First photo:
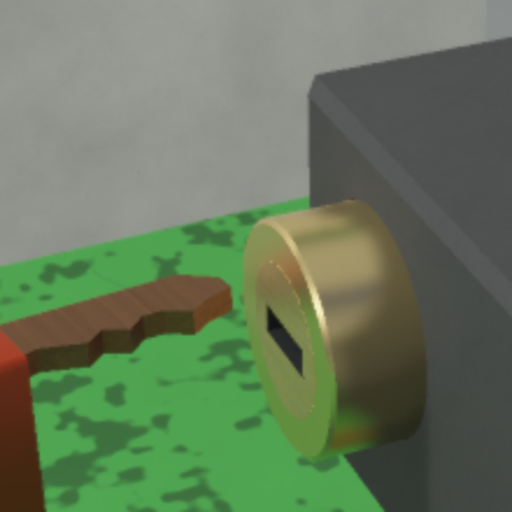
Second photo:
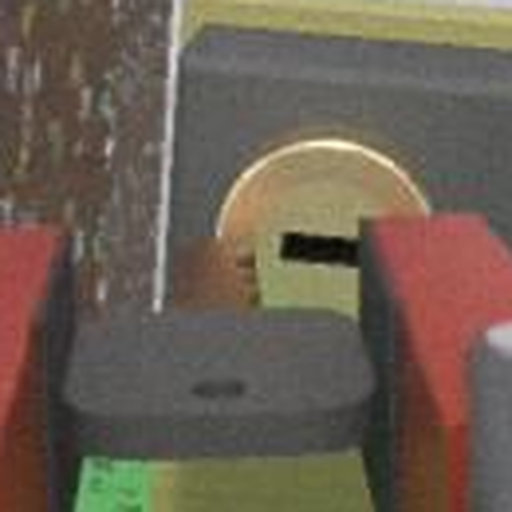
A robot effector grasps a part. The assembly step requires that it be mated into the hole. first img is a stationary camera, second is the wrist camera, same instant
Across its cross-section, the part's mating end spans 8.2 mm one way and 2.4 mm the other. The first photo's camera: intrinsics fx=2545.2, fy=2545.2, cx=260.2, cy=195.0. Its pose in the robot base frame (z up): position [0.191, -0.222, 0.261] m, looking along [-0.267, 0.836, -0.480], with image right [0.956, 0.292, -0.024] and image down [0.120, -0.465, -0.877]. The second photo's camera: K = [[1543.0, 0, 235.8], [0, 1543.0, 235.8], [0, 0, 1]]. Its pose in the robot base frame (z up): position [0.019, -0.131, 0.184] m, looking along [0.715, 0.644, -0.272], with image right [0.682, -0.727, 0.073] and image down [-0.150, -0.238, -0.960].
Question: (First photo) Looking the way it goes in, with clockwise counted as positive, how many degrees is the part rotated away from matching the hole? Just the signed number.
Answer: -5.7
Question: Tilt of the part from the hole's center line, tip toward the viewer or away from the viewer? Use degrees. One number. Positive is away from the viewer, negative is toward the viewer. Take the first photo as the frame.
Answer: 5.2
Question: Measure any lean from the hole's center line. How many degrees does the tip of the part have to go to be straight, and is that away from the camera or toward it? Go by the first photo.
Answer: 5.2°, toward the camera
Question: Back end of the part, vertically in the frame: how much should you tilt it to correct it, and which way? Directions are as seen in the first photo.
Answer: 3.6°, up
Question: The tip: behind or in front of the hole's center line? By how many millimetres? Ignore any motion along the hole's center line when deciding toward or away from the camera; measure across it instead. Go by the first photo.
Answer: behind, 9 mm
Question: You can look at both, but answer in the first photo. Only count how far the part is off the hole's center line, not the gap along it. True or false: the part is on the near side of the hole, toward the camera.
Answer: False
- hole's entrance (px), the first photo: [284, 340]
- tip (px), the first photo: [226, 293]
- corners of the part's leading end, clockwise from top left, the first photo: [219, 276], [231, 286], [233, 309], [221, 300]
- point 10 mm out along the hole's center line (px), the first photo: [178, 364]
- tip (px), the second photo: [215, 250]
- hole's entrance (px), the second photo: [324, 250]
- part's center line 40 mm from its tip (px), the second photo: [220, 405]
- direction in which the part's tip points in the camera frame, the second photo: [-0.02, -0.28, 0.96]
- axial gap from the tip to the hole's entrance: 2 mm
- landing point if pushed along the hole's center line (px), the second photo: [217, 246]
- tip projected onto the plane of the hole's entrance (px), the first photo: [242, 289]
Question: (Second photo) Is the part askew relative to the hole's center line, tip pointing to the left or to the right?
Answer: left
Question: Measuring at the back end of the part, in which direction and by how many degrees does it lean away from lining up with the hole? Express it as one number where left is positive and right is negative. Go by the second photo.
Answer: -6.3°
